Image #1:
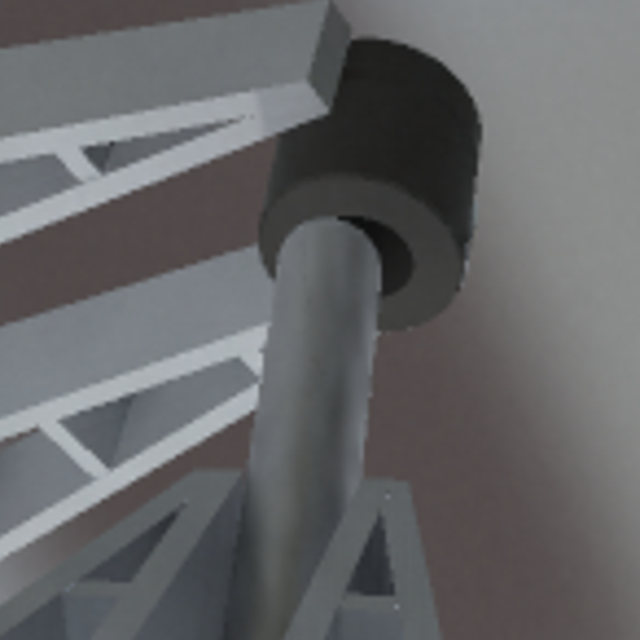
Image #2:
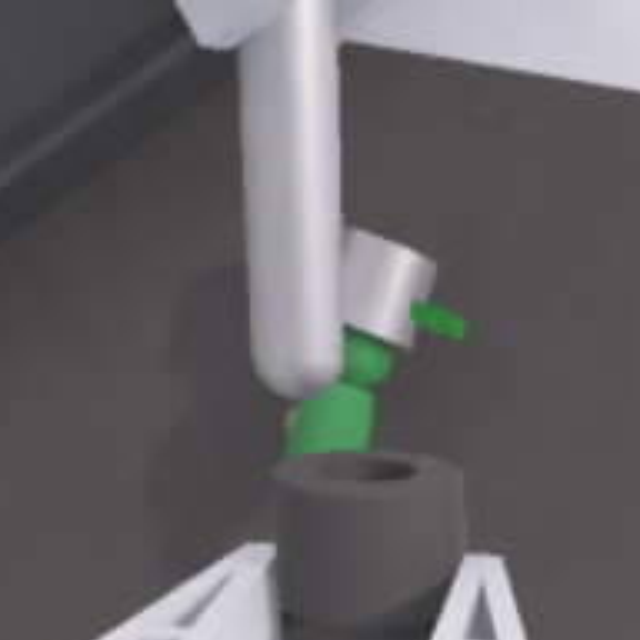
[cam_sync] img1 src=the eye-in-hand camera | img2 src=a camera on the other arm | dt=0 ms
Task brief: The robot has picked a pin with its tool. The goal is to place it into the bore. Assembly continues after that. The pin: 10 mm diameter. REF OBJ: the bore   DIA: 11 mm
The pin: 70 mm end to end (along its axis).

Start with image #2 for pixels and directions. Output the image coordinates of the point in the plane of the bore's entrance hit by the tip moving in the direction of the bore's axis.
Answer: (303, 459)
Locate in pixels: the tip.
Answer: (299, 397)
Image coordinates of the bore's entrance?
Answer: (368, 470)
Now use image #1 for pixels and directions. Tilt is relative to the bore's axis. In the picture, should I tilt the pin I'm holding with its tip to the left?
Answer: No
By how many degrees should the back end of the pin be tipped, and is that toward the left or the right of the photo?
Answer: 2°, toward the left.
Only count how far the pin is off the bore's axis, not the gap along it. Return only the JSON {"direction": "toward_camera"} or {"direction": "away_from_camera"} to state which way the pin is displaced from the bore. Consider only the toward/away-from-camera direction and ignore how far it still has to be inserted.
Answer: {"direction": "toward_camera"}
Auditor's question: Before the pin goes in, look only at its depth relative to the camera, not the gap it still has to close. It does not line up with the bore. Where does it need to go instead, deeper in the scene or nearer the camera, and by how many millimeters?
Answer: Deeper in the scene, 8.1 mm
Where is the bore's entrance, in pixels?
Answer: (361, 258)
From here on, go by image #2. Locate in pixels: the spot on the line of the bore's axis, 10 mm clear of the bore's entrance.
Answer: (364, 380)
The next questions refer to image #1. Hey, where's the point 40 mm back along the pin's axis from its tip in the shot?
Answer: (296, 539)
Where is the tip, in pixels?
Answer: (334, 237)
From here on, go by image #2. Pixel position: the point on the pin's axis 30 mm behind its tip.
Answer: (289, 108)
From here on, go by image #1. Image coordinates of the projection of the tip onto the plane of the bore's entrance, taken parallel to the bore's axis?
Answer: (342, 190)
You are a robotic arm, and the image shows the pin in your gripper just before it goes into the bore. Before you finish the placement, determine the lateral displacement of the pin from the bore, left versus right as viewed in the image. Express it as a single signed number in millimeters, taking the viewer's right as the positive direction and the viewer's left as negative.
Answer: -3.0 mm
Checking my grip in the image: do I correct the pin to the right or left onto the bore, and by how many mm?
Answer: Right, 3.0 mm
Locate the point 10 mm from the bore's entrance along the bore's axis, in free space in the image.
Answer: (349, 324)
